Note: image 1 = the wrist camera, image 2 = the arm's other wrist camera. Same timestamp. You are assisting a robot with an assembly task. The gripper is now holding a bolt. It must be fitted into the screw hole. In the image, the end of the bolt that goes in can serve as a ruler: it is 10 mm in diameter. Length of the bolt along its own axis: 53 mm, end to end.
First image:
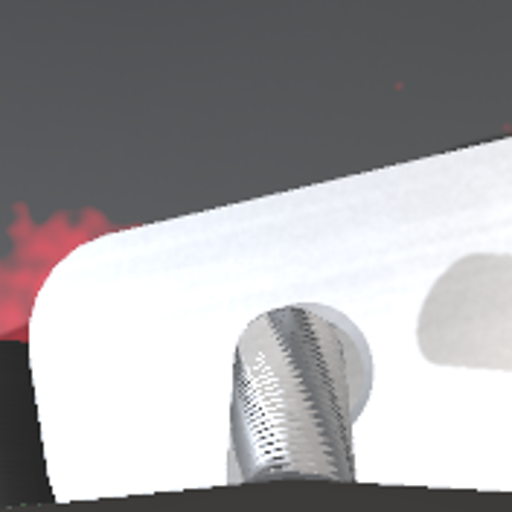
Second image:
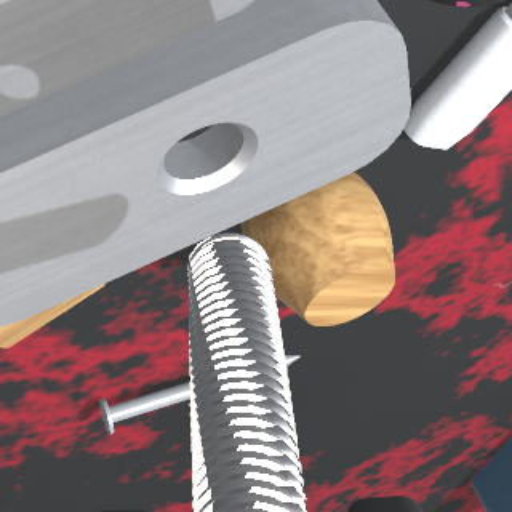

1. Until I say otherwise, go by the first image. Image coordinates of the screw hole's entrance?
(304, 374)
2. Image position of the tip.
(288, 358)
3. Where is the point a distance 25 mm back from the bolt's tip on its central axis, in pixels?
(290, 465)
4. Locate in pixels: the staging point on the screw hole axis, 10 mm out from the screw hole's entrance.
(271, 364)
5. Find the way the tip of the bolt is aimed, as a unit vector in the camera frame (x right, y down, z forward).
[-0.03, -0.44, 0.90]
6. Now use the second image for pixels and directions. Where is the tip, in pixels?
(229, 266)
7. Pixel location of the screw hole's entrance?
(208, 159)
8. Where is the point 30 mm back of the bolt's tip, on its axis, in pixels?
(245, 455)
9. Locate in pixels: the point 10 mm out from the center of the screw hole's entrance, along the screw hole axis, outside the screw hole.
(238, 221)
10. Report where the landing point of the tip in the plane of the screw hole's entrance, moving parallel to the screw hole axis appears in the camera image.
(183, 167)
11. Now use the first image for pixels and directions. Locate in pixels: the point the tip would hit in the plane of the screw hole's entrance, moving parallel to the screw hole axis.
(338, 374)
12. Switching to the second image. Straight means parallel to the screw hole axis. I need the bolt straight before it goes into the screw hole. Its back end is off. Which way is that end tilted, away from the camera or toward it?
Toward the camera.
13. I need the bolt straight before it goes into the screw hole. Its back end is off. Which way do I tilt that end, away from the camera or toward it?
Away from the camera.
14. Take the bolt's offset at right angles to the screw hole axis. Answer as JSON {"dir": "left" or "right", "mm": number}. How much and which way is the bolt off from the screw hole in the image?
{"dir": "left", "mm": 3.3}
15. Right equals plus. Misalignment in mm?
-3.3 mm
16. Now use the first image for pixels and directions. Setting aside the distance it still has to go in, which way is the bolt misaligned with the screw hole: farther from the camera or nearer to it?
Nearer
